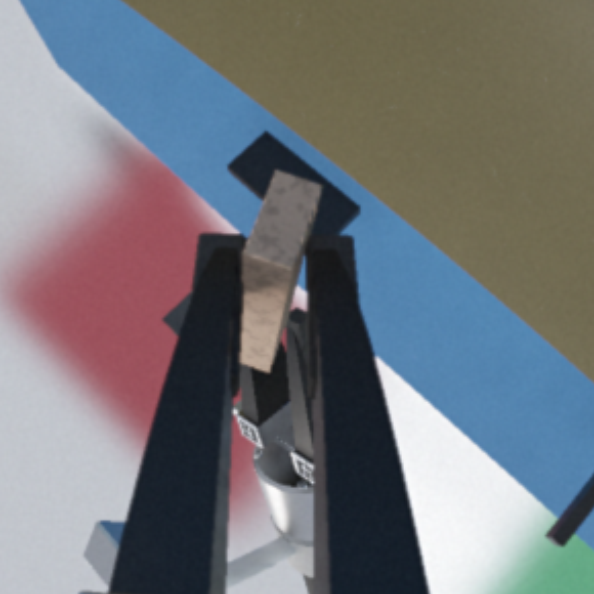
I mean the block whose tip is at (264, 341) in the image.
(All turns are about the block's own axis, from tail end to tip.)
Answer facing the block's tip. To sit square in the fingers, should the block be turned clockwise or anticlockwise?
clockwise

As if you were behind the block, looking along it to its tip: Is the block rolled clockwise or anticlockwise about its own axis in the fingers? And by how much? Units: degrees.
clockwise, 18 deg

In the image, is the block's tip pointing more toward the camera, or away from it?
away
